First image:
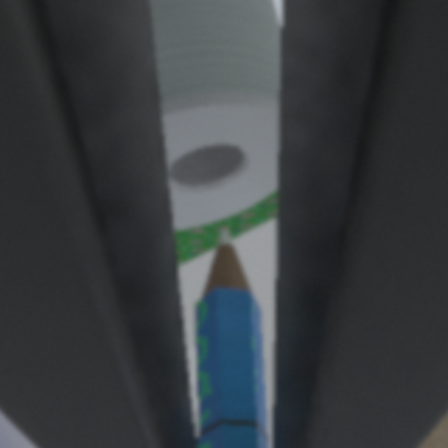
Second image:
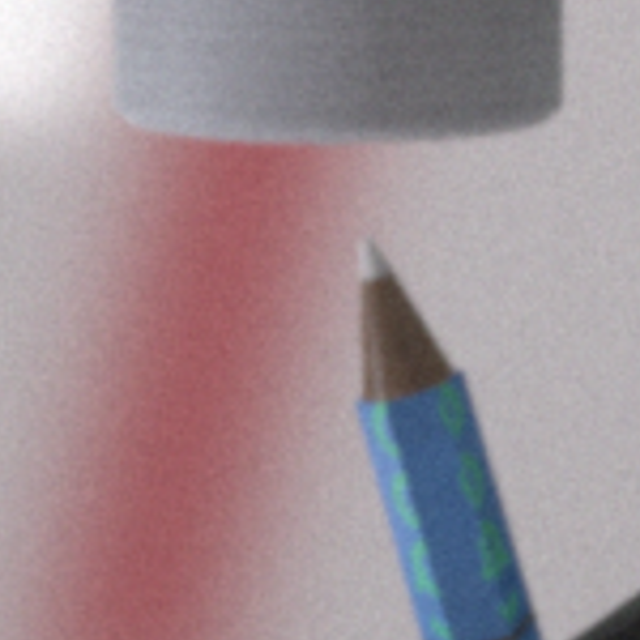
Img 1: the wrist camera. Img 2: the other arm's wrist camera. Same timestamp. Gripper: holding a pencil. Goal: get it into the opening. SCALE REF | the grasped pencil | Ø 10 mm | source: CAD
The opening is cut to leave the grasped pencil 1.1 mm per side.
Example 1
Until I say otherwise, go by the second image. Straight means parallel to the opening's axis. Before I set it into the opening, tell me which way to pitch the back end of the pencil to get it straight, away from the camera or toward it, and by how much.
Away from the camera by 6°
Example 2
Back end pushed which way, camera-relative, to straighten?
Away from the camera.
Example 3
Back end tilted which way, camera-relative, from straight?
Toward the camera.
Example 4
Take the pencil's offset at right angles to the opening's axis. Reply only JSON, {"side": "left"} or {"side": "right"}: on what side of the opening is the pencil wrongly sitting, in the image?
{"side": "right"}
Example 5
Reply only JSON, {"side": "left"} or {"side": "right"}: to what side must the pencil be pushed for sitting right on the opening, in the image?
{"side": "left"}
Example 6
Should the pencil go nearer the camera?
Yes
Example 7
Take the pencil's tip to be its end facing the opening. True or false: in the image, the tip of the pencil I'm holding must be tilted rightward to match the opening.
True
